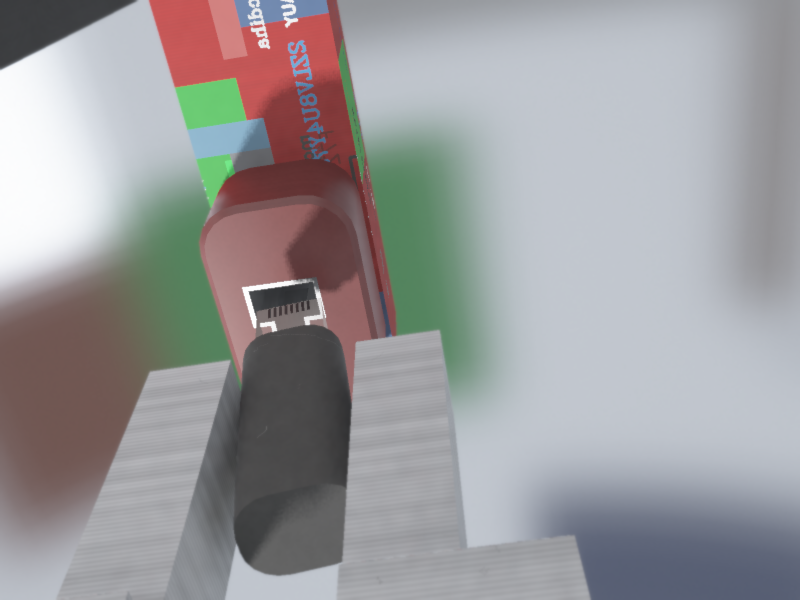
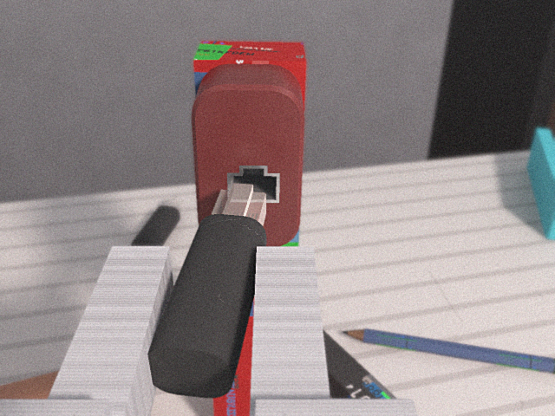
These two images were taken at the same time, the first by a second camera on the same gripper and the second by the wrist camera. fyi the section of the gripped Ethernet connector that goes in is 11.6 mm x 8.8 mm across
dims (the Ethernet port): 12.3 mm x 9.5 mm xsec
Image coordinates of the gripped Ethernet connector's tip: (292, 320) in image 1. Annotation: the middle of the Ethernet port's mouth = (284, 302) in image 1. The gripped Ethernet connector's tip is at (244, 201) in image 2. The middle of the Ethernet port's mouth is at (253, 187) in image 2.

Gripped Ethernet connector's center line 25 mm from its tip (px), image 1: (296, 393)
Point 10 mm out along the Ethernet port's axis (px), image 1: (278, 331)
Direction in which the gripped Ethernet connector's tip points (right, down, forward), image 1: [-0.13, -0.43, 0.89]
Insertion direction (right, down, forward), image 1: [-0.01, -0.51, 0.86]
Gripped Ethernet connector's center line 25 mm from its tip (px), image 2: (224, 262)
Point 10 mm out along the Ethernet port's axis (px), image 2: (252, 206)
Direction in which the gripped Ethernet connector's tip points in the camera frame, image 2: [0.13, -0.56, 0.82]
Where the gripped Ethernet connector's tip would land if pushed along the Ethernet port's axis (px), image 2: (245, 188)
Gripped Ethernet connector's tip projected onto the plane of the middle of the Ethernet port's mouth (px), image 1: (296, 300)
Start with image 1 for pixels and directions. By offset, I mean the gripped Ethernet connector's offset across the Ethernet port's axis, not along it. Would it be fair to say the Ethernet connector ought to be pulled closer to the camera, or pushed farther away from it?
pushed
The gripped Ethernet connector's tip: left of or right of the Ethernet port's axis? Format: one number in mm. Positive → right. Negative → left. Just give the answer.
2.0
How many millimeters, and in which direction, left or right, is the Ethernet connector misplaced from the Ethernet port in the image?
2.0 mm, right
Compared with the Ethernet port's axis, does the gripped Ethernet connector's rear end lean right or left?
Right
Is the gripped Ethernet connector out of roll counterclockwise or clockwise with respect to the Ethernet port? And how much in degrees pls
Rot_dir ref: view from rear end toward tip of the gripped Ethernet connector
0°
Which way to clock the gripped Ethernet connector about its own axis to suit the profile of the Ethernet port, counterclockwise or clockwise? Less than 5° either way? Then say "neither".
neither
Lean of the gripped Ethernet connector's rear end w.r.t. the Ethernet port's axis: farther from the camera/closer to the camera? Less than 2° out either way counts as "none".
Closer
